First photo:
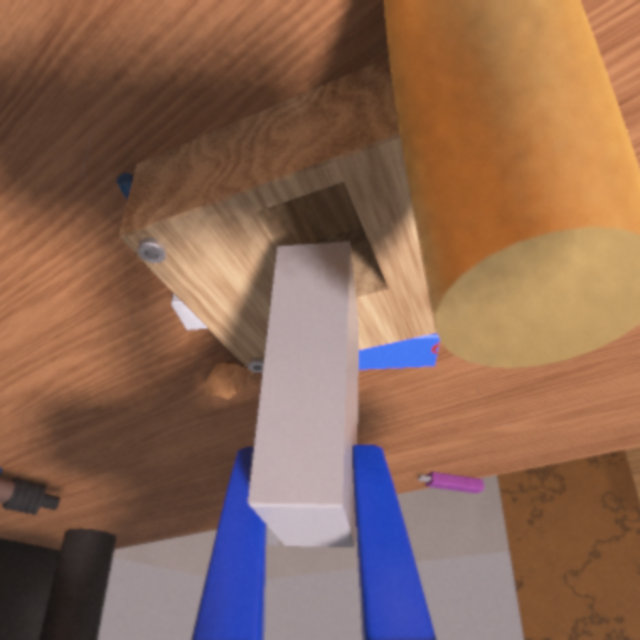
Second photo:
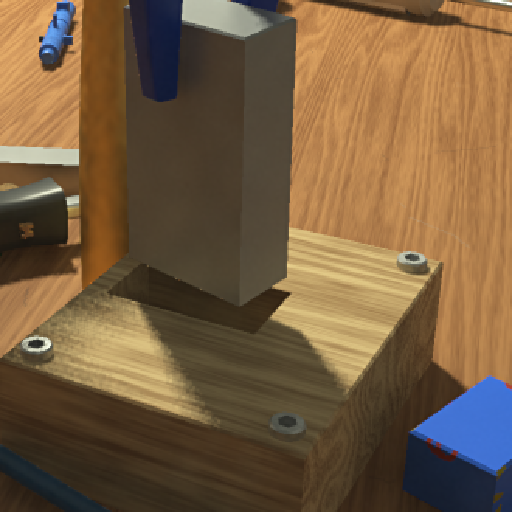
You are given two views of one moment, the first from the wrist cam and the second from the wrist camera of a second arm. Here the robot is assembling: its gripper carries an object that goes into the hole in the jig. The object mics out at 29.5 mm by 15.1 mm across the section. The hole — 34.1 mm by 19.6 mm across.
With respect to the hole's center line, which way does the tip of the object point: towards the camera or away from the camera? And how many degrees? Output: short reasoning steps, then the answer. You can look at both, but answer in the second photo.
Tip at (206,268)
50 mm back along its center line: (208,38)
If it were straight, that would be at (213,35)
The difference has a component of 3.2 px towards the camera
At about 1.57 px/mm, that's 3.2 / 1.57 = 2.0 mm
Its tail end leans asin(2.0 / 50) = 2° that way, so its tip points away from the camera
=> away, 2 deg
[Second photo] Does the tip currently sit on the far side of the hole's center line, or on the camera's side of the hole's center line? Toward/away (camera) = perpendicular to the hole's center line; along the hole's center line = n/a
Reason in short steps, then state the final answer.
The second photo: tip at (206,268), hole at (198,292)
The first photo: tip at (322,289), hole at (328,253)
Let g be the gap along the axis, d the offset away from the second photo's camera, and s the offset to the right in the second photo
s ≈ 1.5 mm
In the second photo it looks 5.0 mm out along the axis: 0.88 g + 0.48 d = 5.0
In the first photo it looks 7.9 mm out along the axis: 0.71 g - 0.51 d + 0.49 s = 7.9
Solving: g = 7.6 mm, d = -3.5 mm
=> camera's side
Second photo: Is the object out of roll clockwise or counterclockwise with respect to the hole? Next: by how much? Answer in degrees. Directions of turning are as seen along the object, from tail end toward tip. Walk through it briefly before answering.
Across its tip, its midline runs from (155,246) to (261,293)
Matched to the hole, that would run from (145,253) to (270,285)
So it's rolled about 14° clockwise
=> clockwise, 14 deg
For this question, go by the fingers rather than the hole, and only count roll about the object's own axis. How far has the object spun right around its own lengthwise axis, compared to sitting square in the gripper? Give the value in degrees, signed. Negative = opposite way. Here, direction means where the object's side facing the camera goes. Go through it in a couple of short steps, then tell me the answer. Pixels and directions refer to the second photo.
Across its tip, its midline runs from (155,246) to (261,293)
Square in the fingers, that would run from (161,243) to (254,296)
So it's rolled about 8° right
=> 8
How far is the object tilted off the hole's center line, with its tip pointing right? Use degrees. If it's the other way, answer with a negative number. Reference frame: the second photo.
1
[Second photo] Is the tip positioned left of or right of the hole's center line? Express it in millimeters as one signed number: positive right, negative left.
1.5
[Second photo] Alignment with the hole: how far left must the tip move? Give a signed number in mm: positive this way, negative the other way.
1.5
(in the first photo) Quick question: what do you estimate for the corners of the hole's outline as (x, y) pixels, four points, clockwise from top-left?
(256,211), (343,181), (389,288), (317,307)
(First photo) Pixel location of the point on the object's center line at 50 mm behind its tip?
(310,500)
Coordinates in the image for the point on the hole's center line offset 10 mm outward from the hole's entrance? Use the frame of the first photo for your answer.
(328,287)
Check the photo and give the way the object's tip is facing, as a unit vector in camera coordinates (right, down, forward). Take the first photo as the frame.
[0.06, -0.89, 0.45]
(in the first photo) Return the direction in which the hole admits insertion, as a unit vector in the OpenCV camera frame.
[0.02, -0.88, 0.47]
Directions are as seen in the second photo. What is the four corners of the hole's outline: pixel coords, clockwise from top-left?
(105,293), (149,256), (292,292), (254,334)
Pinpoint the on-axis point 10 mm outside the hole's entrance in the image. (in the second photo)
(199,250)
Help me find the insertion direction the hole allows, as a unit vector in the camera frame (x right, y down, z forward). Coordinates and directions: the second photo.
[0.01, 0.92, 0.40]
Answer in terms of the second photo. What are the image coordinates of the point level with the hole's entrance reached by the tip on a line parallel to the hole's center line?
(205,301)
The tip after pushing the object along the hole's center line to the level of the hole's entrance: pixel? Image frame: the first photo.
(322,264)
